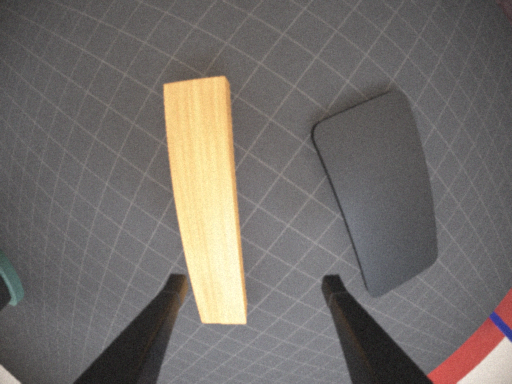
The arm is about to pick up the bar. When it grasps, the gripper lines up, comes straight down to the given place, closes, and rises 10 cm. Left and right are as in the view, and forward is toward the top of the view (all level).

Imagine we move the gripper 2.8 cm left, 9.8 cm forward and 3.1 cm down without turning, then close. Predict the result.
It's held firmly, and lifts cleanly.

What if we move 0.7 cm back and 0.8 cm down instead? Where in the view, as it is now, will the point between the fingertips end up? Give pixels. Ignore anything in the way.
(254, 285)

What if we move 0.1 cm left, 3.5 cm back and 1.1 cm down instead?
(252, 316)

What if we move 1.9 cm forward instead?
(255, 251)

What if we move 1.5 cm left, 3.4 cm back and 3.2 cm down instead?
(232, 293)

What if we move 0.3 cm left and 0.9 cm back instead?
(248, 297)
